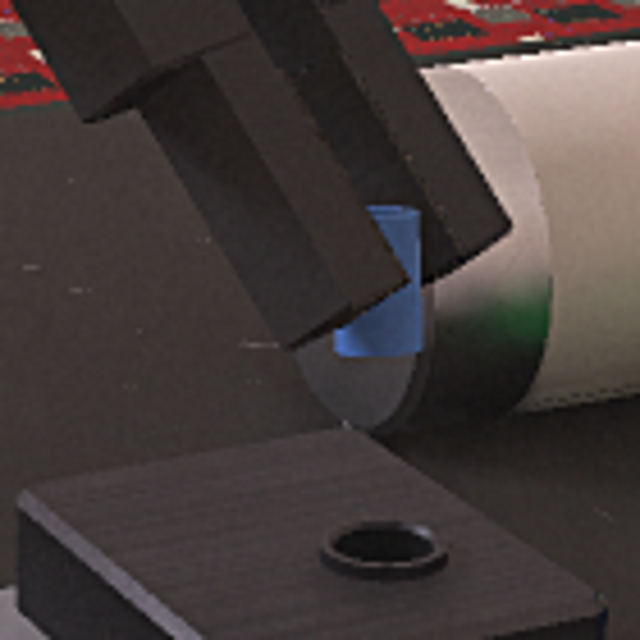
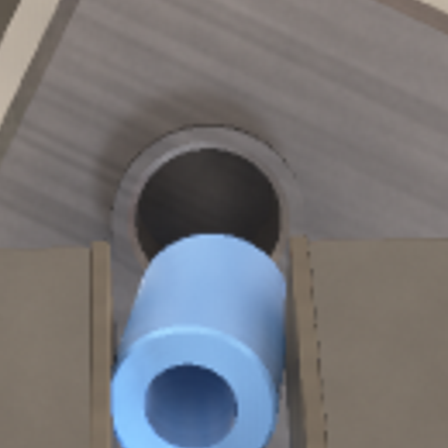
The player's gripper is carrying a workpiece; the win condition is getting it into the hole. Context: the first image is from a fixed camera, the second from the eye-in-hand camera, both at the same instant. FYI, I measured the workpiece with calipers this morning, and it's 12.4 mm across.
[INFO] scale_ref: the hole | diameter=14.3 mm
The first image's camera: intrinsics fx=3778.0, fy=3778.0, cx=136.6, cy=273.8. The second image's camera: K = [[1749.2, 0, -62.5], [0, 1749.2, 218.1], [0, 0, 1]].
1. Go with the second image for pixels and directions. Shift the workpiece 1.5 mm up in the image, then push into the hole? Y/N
No. Tilt the workpiece's tail end 6 deg right and 9 deg up in the image, pivoting on its tip. Then make that move, and push it straight in.
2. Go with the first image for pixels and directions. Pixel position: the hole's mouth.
(384, 541)
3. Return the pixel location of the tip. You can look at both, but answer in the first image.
(380, 349)
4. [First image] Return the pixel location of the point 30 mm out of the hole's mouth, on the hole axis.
(387, 346)
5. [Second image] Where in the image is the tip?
(213, 305)
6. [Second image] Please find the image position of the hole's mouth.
(208, 221)
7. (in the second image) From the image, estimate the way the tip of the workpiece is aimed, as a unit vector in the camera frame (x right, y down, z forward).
[0.23, -0.33, 0.92]
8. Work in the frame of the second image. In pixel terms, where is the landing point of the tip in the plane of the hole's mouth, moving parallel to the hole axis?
(204, 236)
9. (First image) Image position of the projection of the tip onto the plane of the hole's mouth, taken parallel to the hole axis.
(376, 538)
